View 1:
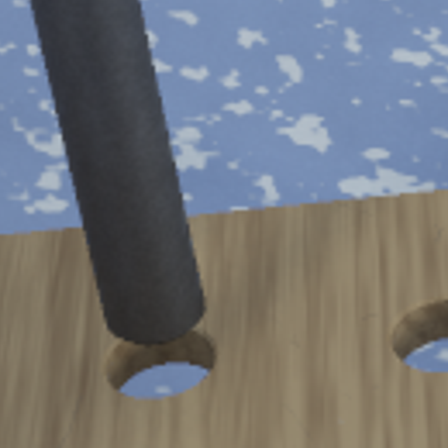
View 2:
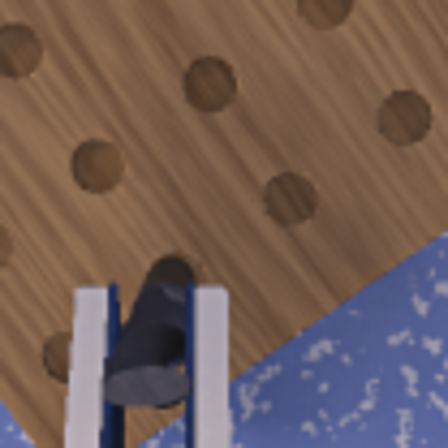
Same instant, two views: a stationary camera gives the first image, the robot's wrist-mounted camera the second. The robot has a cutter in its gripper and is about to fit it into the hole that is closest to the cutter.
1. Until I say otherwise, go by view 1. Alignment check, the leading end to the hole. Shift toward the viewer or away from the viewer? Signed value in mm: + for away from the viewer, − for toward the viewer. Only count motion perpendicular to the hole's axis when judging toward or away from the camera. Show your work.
Leading end at (157, 321), hole at (159, 359)
Gap along the axis ≈ 4.6 mm
Pushed straight in, it lands at (166, 362)
Its miss has a component of 5.3 px toward the viewer
Scale that way ≈ 7.36 px/mm
Offset = 5.3 / 7.36 = 0.7 mm
Answer: 0.7

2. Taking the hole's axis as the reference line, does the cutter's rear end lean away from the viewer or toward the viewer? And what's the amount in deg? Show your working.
Leading end at (157, 321)
30 mm back along its center line: (88, 16)
If it were straight, that would be at (91, 26)
The difference has a component of 11.4 px away from the viewer
At about 6.49 px/mm, that's 11.4 / 6.49 = 1.8 mm
Its rear end leans asin(1.8 / 30) = 3° that way, so its leading end points toward the viewer
Answer: away, 3°

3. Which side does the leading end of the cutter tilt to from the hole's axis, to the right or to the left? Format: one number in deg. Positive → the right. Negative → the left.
0
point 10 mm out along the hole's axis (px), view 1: (138, 266)
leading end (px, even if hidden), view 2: (171, 280)
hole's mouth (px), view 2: (178, 279)
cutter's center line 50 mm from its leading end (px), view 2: (161, 321)
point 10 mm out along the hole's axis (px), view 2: (174, 283)
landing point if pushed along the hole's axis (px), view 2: (172, 278)

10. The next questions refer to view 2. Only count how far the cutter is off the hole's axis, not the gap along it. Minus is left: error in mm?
-0.9 mm

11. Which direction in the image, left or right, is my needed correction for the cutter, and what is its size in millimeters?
Right, 0.9 mm
